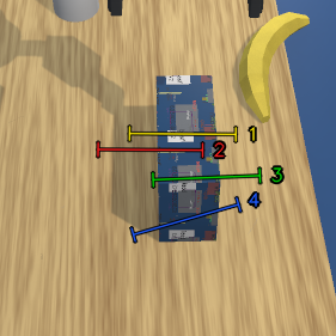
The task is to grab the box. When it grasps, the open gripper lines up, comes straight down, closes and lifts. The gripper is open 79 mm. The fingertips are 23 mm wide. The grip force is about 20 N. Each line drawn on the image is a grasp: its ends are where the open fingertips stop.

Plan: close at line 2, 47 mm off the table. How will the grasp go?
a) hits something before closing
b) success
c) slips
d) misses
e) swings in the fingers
a
